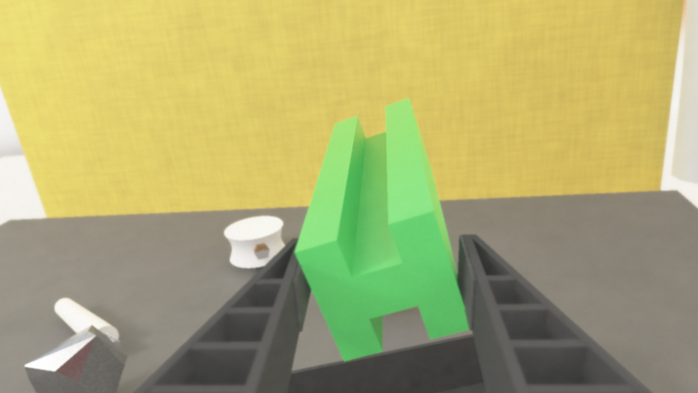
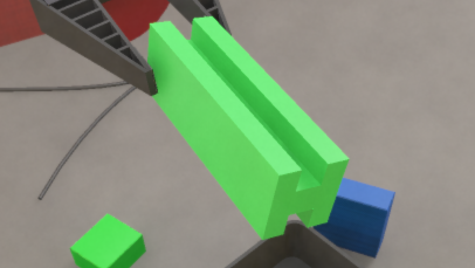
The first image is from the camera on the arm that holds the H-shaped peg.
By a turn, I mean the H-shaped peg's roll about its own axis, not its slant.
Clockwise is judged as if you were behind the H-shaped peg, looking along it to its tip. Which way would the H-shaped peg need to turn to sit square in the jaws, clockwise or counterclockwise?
clockwise
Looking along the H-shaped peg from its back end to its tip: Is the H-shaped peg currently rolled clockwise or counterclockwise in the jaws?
counterclockwise
